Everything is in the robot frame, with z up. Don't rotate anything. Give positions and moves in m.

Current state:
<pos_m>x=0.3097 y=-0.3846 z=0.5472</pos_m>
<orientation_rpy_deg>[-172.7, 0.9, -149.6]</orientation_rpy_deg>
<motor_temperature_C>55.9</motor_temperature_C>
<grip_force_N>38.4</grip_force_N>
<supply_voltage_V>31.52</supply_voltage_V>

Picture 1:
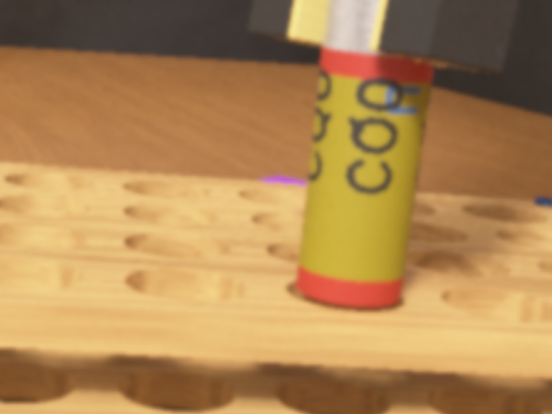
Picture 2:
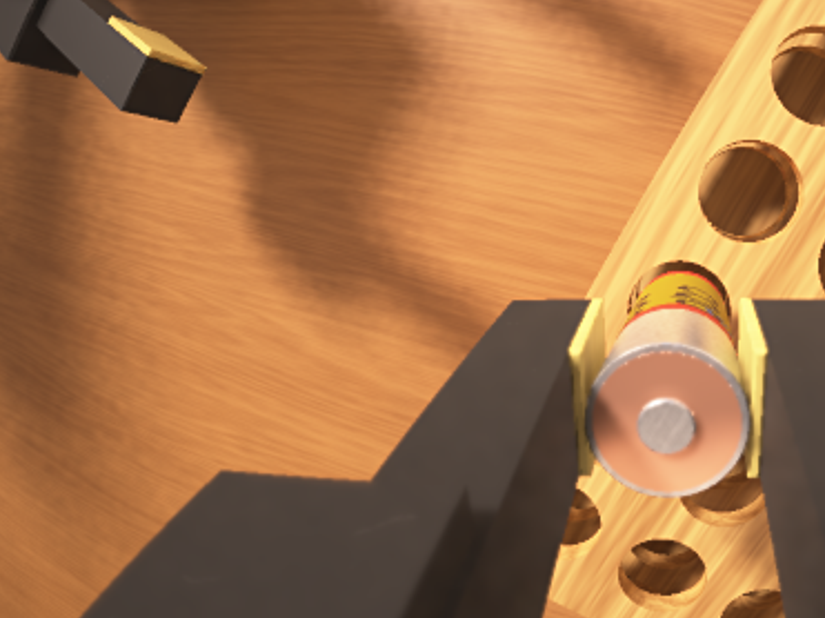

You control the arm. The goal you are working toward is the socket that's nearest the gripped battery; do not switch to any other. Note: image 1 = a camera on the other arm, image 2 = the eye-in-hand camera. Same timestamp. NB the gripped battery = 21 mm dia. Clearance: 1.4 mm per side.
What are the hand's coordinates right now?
x=0.3097 y=-0.3846 z=0.5472
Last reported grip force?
38.4 N
